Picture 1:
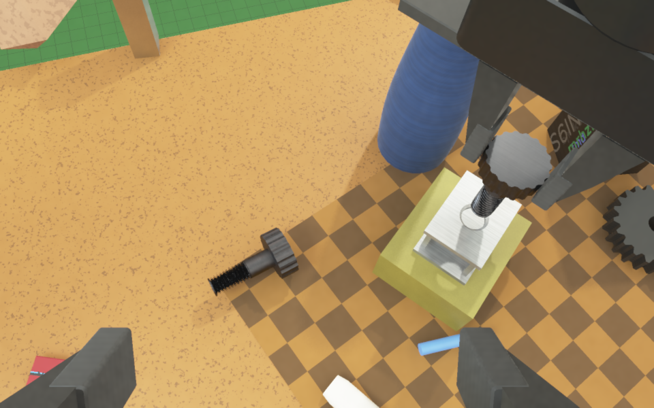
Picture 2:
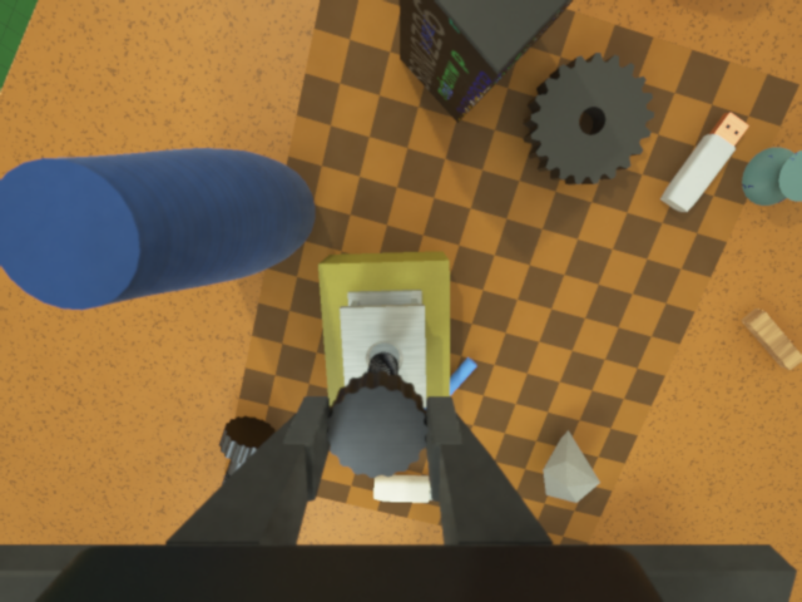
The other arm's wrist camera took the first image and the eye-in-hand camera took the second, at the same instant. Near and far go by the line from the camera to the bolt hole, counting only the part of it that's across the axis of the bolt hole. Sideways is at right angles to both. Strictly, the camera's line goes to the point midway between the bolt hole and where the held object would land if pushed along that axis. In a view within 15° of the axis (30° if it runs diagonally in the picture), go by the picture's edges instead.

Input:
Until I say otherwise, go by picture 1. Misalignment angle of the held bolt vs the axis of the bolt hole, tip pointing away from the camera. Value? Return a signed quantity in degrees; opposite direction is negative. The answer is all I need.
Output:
0
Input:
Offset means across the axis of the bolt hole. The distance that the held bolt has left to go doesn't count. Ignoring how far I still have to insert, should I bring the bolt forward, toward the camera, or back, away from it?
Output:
I should bring it forward.
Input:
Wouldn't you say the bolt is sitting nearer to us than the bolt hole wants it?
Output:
No
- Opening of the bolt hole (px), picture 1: (474, 217)
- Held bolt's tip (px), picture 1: (481, 207)
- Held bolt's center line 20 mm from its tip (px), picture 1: (495, 189)
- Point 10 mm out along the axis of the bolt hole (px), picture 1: (480, 209)
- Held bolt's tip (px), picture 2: (383, 365)
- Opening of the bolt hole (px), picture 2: (384, 358)
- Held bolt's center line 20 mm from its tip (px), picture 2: (381, 388)
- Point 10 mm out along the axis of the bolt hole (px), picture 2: (383, 368)
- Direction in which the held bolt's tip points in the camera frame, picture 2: [0.00, -0.24, 0.97]
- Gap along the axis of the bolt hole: 10.0 mm
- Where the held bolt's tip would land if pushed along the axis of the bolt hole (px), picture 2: (384, 356)
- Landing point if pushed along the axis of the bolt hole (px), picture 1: (475, 215)
